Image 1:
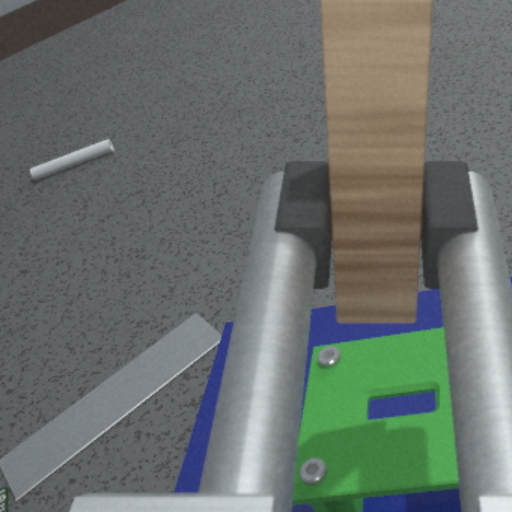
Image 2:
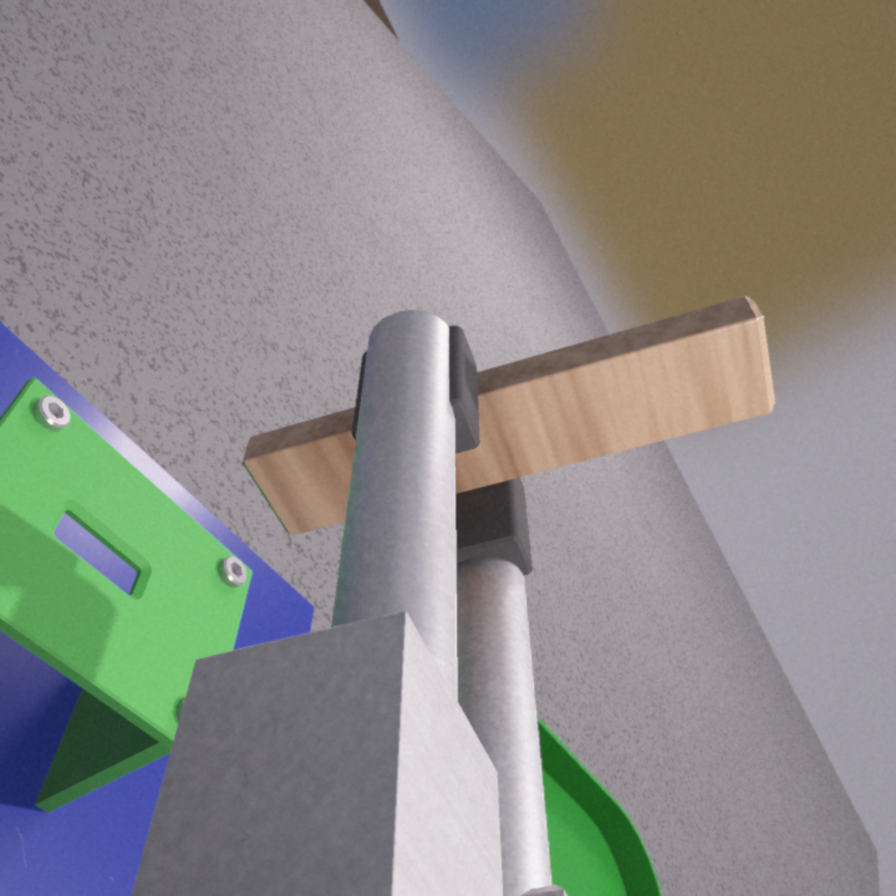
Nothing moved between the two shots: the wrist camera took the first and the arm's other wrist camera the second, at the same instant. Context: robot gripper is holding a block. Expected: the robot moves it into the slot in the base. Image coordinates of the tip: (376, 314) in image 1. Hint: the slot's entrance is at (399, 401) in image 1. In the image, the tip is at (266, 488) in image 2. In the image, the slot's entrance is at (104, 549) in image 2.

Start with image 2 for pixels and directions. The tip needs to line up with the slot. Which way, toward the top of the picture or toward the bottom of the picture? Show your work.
Tip at (266, 488), slot at (104, 549)
Gap along the axis ≈ 32.4 mm
Pushed straight in, it lands at (113, 579)
Its miss has a component of 30.2 px toward the bottom of the picture
Scale that way ≈ 6.23 px/mm
Offset = 30.2 / 6.23 = 4.8 mm
Final answer: Up

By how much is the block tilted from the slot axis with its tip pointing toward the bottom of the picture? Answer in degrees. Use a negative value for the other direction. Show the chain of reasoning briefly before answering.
Tip at (266, 488)
50 mm back along its center line: (596, 399)
If it were straight, that would be at (556, 315)
The difference has a component of 94.8 px toward the bottom of the picture
At about 7.47 px/mm, that's 94.8 / 7.47 = 12.7 mm
Its tail end leans asin(12.7 / 50) = 15° that way, so its tip points toward the top of the picture
Final answer: -15

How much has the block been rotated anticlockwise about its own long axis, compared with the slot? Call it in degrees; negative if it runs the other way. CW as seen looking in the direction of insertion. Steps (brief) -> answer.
Across its tip, its midline runs from (243, 452) to (287, 522)
Matched to the slot, that would run from (243, 450) to (287, 523)
So it's rolled about 3° anticlockwise
Final answer: 3

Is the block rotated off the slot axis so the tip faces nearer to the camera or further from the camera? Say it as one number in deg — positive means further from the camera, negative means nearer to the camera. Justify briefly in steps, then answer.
If it were straight, the block would be seen about 60° from end-on
It's seen about 66° from end-on
Its tail end leans 66 - 60 = 6° further from the camera, so its tip points nearer to the camera
Final answer: -6

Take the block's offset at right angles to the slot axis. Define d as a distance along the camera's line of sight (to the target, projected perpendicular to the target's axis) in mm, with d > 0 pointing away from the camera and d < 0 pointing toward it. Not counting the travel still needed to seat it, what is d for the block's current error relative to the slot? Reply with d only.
-2.0

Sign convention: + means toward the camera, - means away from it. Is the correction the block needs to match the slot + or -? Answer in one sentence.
The correction is -.
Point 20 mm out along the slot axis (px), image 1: (376, 343)
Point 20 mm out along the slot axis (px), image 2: (194, 494)
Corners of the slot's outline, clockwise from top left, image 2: (71, 504), (147, 566), (136, 594), (57, 531)
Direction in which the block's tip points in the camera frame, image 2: [-0.95, 0.25, 0.20]
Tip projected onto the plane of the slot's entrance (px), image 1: (414, 413)
